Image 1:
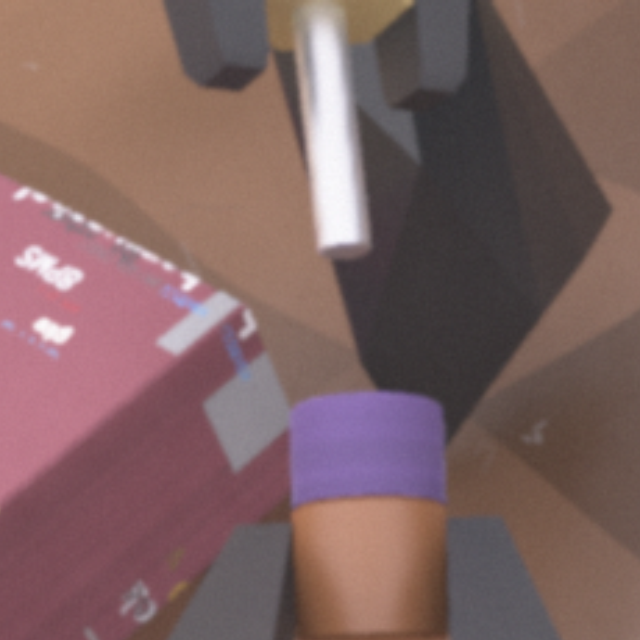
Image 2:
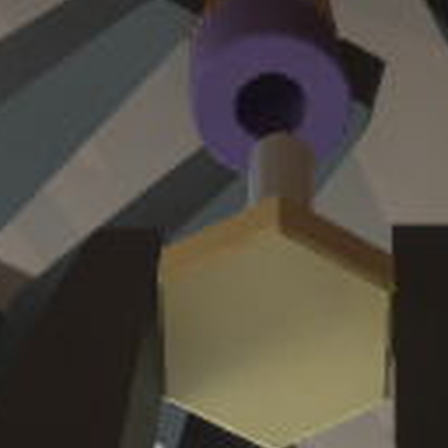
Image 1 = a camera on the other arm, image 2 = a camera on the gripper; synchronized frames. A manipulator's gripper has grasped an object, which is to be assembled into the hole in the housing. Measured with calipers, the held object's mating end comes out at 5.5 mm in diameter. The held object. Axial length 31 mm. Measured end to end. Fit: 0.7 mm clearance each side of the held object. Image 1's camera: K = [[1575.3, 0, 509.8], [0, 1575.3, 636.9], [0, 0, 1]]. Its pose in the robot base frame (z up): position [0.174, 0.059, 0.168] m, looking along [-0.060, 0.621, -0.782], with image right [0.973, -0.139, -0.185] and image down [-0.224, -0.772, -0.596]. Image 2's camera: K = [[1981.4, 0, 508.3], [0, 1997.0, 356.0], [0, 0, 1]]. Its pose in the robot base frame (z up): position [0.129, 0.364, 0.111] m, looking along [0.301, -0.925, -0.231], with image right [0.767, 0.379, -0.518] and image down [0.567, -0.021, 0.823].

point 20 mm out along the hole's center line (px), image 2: [287, 206]
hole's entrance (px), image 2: [272, 107]
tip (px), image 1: [344, 252]
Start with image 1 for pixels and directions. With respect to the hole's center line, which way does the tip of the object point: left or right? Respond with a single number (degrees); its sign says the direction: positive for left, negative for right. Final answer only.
-4
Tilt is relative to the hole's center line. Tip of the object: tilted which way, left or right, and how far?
4° to the right
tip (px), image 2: [282, 159]
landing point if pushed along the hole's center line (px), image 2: [269, 77]
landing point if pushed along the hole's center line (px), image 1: [350, 414]
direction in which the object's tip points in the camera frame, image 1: [0.11, 0.99, -0.03]
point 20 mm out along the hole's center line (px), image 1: [359, 217]
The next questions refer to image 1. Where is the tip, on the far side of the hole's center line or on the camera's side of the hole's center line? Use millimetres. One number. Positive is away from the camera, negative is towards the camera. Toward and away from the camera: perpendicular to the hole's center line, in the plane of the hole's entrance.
2.7
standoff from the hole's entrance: 17.2 mm
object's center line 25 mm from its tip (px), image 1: [318, 17]
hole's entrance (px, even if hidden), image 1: [366, 409]
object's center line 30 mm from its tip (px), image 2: [276, 338]
